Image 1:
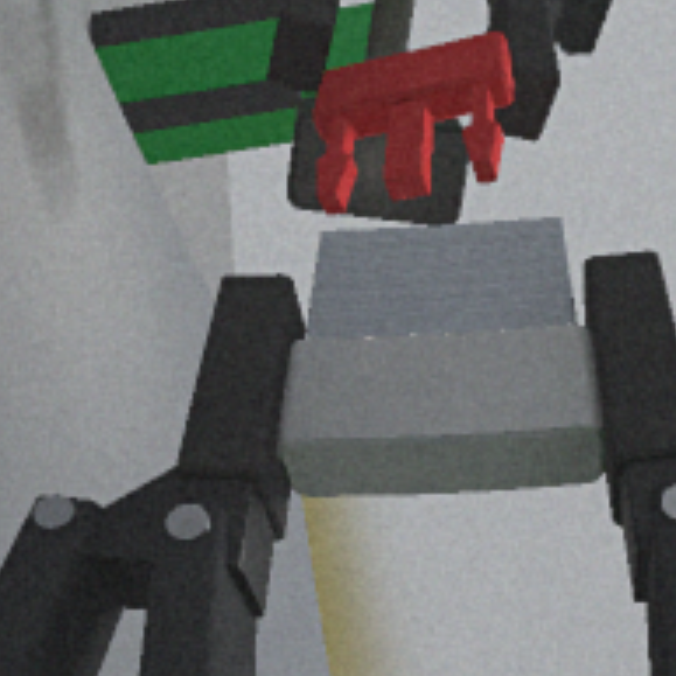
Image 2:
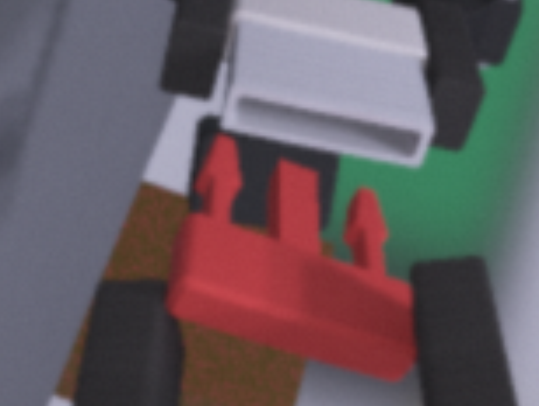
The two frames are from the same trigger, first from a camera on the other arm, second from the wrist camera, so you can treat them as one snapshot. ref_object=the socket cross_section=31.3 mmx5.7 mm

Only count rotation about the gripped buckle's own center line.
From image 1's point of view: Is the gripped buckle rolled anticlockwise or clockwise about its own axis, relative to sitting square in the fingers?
Anticlockwise
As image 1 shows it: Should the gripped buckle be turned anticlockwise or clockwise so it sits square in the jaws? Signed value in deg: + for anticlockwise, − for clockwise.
-30
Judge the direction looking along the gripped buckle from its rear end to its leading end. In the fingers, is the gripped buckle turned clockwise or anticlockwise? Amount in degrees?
30° clockwise
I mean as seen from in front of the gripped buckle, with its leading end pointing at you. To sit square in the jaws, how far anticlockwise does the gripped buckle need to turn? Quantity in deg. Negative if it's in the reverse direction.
-30
